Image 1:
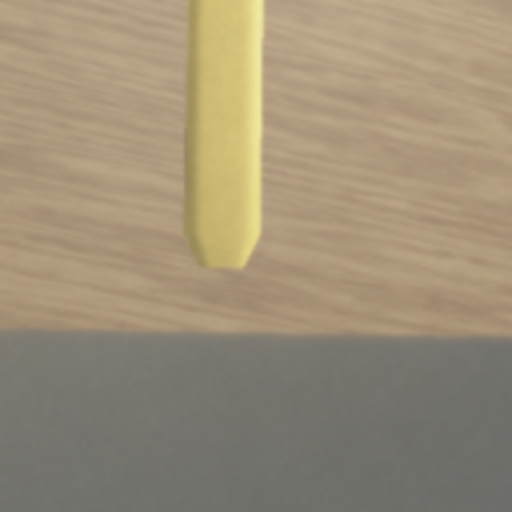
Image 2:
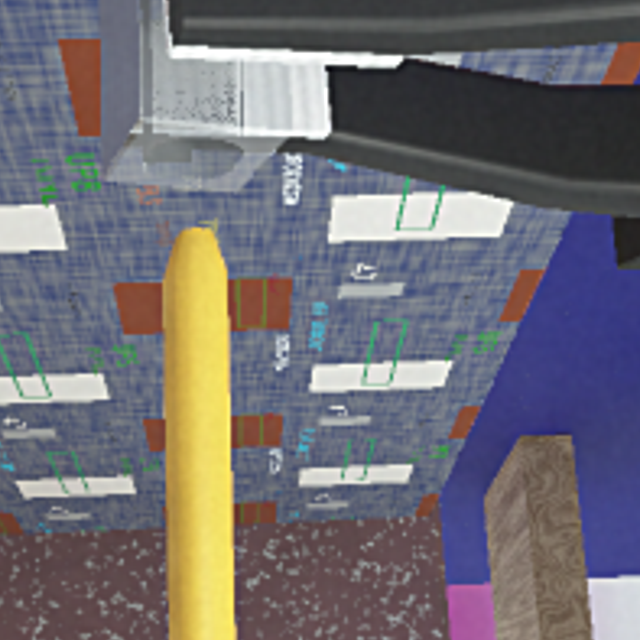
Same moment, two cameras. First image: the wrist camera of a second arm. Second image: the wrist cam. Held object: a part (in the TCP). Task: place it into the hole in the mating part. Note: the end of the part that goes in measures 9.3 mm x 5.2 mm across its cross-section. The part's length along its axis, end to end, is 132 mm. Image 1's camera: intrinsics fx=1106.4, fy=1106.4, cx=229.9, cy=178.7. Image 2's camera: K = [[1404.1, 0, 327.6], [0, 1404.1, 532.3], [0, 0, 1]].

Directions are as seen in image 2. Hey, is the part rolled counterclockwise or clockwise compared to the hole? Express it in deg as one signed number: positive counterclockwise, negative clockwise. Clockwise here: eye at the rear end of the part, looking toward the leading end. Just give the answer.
0

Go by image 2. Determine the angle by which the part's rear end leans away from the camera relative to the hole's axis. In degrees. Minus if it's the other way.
0

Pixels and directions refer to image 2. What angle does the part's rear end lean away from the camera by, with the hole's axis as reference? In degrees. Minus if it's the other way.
0

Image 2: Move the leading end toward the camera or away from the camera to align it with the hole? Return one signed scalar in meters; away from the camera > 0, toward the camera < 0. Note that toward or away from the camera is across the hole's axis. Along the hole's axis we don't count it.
0.0085

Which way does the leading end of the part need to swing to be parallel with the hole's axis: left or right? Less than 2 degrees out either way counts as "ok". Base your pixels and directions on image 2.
ok
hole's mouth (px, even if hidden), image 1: [149, 353]
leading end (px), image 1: [220, 267]
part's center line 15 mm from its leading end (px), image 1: [222, 144]
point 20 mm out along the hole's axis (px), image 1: [153, 186]
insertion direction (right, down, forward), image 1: [-0.01, 1.00, -0.07]
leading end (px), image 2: [193, 236]
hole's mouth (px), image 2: [193, 160]
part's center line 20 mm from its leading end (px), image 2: [197, 441]
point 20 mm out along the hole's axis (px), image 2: [196, 351]
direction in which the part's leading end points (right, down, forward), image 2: [-0.03, -1.00, 0.07]
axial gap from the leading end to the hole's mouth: 0.0104 m
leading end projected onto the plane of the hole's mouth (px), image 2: [191, 131]
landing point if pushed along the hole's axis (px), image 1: [219, 353]

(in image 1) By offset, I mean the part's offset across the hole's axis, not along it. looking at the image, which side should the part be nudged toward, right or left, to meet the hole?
left

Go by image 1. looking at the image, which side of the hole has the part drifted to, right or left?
right
